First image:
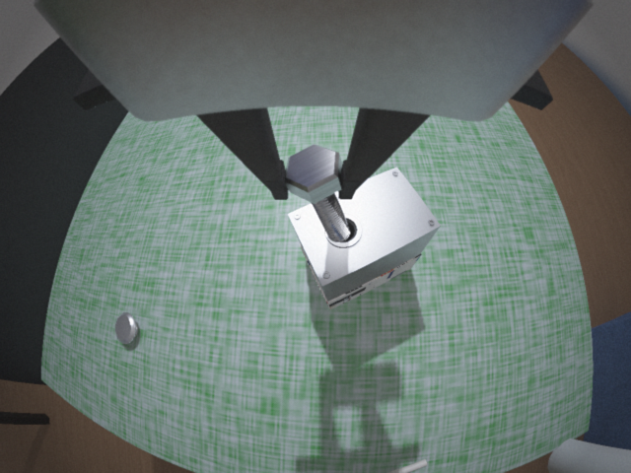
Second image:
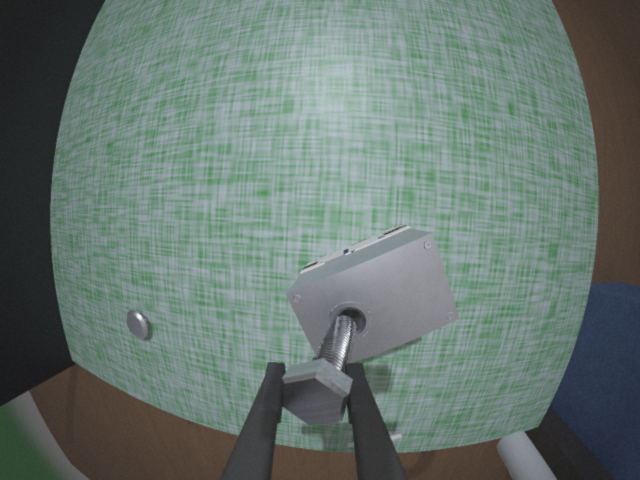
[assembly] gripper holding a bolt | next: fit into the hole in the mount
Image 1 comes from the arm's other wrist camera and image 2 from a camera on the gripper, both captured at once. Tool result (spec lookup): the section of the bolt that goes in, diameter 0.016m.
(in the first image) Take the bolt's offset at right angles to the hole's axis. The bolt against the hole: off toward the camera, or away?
toward the camera
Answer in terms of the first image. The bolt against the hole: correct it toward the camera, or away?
away
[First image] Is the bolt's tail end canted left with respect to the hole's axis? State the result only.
Yes
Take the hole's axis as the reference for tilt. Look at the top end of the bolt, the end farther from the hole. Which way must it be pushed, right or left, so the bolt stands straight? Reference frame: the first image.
Right
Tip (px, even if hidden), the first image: (338, 232)
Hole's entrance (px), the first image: (343, 229)
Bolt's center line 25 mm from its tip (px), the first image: (331, 215)
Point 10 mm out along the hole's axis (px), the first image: (343, 223)
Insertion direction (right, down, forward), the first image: [0.11, 0.42, 0.90]
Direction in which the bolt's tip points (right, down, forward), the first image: [0.25, 0.41, 0.88]
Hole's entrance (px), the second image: (349, 322)
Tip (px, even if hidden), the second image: (343, 326)
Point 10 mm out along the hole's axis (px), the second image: (349, 328)
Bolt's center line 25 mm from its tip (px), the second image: (336, 345)
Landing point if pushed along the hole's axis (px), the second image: (343, 325)
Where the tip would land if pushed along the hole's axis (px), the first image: (338, 233)
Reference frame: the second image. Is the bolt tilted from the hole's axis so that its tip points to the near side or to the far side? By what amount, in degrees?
0°
